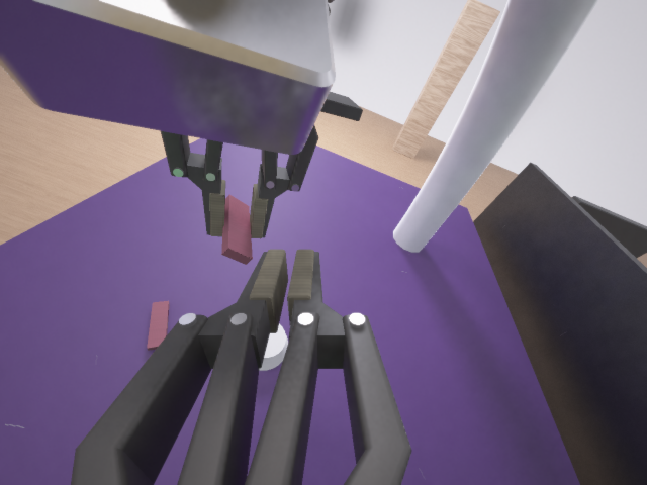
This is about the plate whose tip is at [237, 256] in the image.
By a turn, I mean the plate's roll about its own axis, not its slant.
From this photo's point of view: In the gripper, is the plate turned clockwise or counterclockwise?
Clockwise

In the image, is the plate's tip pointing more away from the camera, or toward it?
Toward

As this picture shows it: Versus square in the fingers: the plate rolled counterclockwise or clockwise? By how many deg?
31.6 degrees clockwise

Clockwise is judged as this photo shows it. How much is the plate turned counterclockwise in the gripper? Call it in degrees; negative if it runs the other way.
-31.6
